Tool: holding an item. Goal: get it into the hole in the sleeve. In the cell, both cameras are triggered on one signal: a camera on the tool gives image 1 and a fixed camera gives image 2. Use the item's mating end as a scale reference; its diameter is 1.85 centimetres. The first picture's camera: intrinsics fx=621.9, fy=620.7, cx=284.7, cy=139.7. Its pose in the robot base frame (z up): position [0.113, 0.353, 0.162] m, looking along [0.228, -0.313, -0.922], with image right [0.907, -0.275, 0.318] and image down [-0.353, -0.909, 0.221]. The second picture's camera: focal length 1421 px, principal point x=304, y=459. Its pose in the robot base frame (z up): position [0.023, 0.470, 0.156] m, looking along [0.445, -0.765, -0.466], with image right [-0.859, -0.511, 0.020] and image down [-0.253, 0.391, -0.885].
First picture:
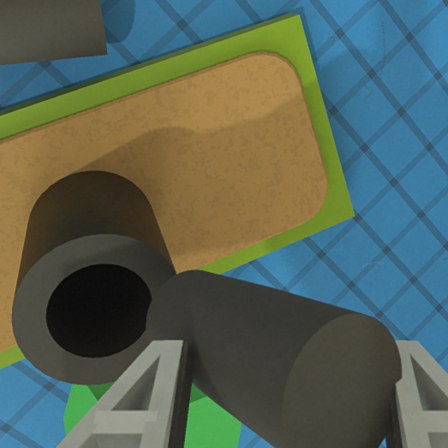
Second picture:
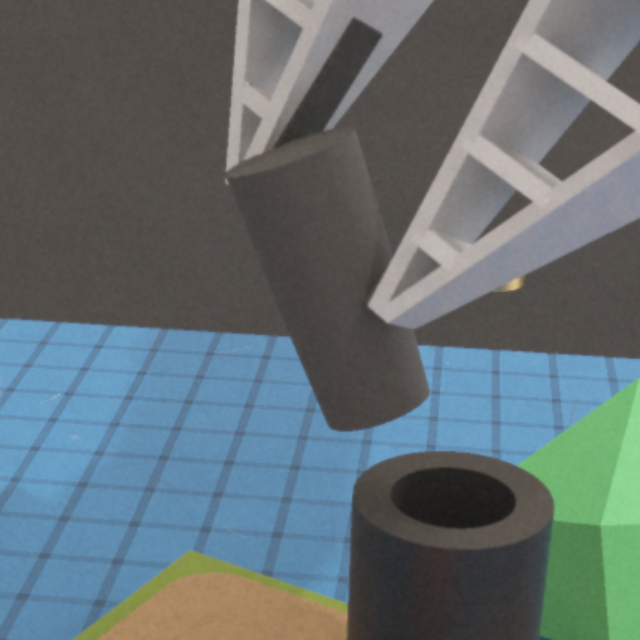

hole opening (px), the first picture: x=100, y=311
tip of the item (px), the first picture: x=190, y=316
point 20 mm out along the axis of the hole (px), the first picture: x=106, y=373
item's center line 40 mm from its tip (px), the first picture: x=343, y=392
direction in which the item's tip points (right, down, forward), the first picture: [-0.59, 0.00, 0.80]
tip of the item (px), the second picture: x=378, y=406
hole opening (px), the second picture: x=453, y=496
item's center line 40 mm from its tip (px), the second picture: x=291, y=156
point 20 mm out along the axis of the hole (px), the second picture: x=462, y=374
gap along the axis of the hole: 0.0101 m
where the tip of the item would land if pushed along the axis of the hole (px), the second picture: x=375, y=465
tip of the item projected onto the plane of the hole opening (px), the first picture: x=180, y=291

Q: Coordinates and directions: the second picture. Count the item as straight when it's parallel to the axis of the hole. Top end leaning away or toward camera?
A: away

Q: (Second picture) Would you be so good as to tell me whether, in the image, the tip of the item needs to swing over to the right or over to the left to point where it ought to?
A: It needs to swing 20.8° over to the left.

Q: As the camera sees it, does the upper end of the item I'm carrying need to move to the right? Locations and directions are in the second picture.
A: Yes

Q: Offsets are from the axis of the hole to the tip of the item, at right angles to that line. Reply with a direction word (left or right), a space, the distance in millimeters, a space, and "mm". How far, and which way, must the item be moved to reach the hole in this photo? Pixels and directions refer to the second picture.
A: right 12.0 mm

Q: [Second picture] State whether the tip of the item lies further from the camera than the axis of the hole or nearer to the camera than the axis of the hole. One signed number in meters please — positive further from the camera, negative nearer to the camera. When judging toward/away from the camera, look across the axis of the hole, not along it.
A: +0.0086
